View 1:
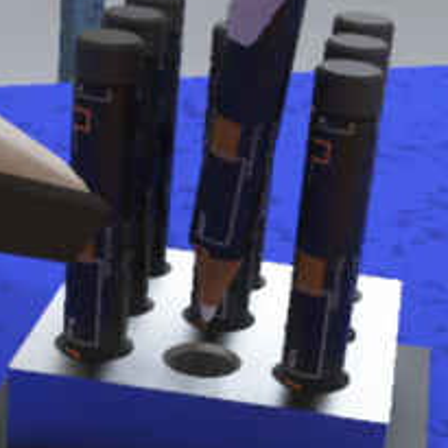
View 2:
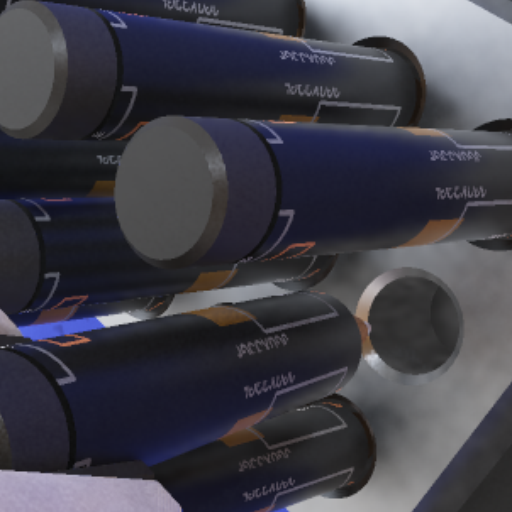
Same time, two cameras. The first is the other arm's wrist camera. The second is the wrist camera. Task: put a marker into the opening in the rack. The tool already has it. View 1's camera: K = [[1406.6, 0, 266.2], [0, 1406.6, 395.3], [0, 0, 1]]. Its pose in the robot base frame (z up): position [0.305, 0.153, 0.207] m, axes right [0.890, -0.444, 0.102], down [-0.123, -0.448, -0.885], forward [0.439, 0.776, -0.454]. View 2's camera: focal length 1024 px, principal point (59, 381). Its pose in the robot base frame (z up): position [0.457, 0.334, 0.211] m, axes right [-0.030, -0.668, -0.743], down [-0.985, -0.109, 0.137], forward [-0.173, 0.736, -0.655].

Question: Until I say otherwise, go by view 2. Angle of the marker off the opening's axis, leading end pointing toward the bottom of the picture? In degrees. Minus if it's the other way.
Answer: -2
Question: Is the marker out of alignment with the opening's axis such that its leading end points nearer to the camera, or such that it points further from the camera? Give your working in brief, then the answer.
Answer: If it were straight, the marker would be seen about 32° from end-on
It's seen about 22° from end-on
Its rear end leans 32 - 22 = 10° nearer to the camera, so its leading end points further from the camera
Answer: Further
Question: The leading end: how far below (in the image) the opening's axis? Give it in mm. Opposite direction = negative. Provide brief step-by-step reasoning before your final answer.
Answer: Leading end at (366, 327), opening at (406, 326)
Gap along the axis ≈ 9.3 mm
Pushed straight in, it lands at (398, 321)
Its miss has a component of 6.4 px toward the top of the picture
Scale that way ≈ 6.35 px/mm
Offset = 6.4 / 6.35 = 1.0 mm
Answer: -1.0
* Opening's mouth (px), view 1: (202, 359)
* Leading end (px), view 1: (205, 320)
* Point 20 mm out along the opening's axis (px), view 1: (209, 280)
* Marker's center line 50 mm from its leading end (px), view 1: (244, 124)
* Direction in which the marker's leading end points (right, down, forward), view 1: [-0.19, 0.79, 0.59]
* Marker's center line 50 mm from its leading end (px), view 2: (202, 375)
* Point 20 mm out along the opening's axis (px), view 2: (334, 340)
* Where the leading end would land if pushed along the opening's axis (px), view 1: (202, 356)
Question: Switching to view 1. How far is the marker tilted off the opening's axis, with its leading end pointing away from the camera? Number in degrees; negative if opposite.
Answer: 9
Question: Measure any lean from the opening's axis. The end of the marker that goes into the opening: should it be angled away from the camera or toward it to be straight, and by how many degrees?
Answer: Toward the camera, 9°
